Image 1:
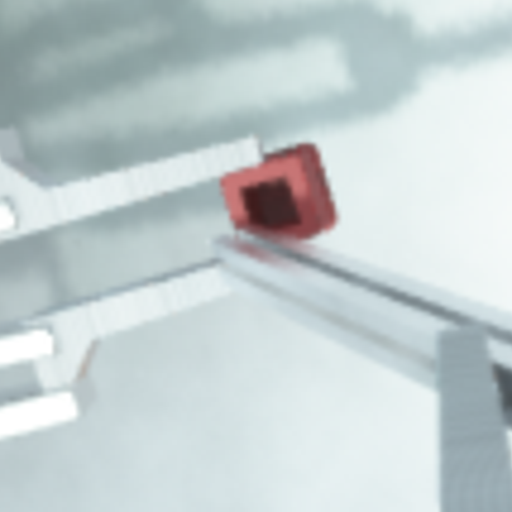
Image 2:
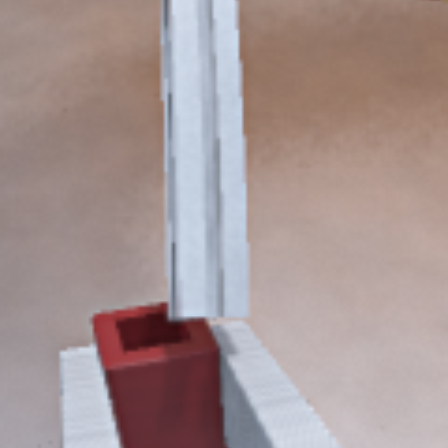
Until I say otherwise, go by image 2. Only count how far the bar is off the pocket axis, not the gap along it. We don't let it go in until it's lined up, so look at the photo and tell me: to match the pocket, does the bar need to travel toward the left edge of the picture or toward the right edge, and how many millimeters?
Toward the left edge, 8 mm

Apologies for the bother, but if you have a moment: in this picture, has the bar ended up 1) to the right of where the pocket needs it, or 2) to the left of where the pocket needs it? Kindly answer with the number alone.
1

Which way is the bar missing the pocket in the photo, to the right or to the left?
It's missing it to the right.

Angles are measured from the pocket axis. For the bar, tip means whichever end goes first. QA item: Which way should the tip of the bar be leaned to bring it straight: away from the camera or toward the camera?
The tip should be leaned 30° away from the camera.

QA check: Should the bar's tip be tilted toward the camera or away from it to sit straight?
The tip should be tilted 30° away from the camera.

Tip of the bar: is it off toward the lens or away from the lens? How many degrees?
Toward the lens, 30°

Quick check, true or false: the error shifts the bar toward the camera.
True

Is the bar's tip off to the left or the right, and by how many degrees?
The left, 5°

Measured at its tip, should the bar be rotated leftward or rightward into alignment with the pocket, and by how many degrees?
Rightward, 5°

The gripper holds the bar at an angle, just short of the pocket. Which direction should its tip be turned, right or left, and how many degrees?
Right, 5 degrees
